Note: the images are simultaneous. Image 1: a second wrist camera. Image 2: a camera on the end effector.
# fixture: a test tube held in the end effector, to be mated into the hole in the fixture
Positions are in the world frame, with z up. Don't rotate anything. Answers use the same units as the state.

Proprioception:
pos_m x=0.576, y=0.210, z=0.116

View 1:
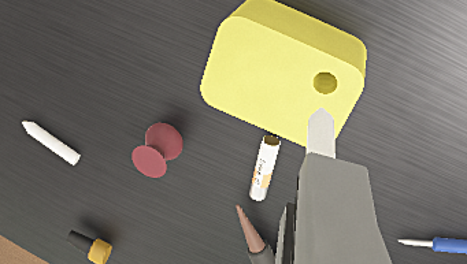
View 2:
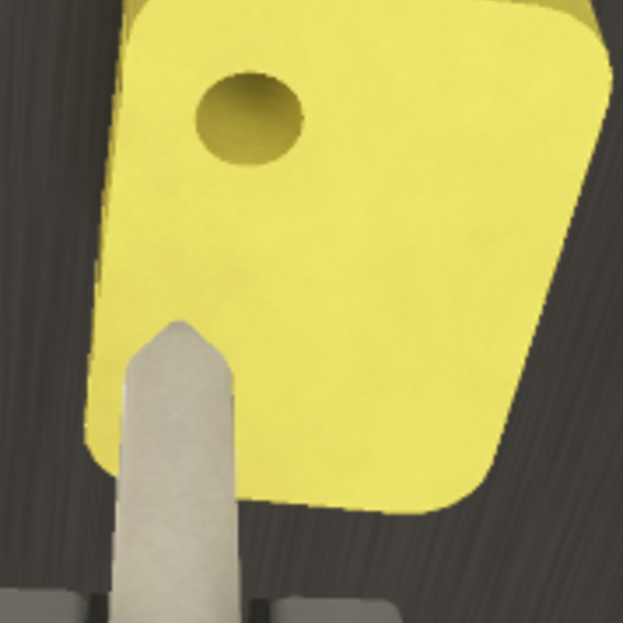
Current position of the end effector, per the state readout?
x=0.576, y=0.210, z=0.116

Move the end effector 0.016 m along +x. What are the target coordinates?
x=0.592, y=0.210, z=0.116
